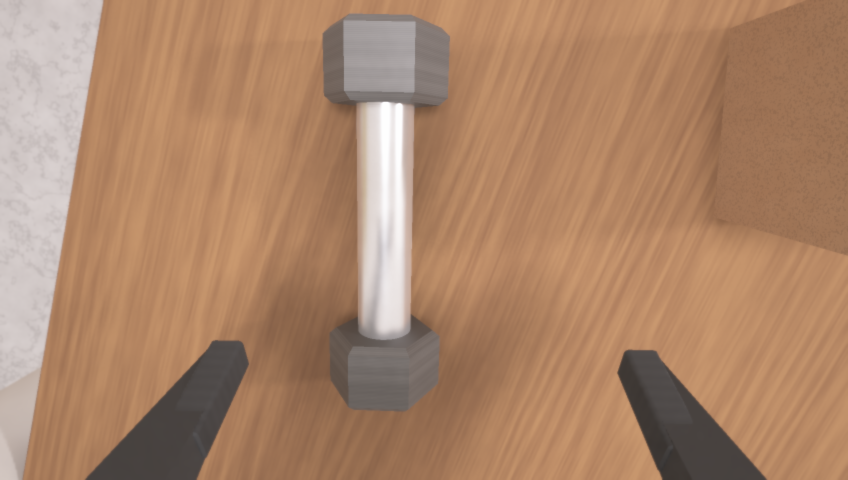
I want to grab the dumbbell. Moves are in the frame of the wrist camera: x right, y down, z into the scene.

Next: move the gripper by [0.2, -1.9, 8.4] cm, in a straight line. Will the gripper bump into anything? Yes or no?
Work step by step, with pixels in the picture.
Path of the gripper's tip: [431, 357] to [433, 265]
Height above the table: 11.3 cm to 2.7 cm
Nothing is in the way.
Answer: No
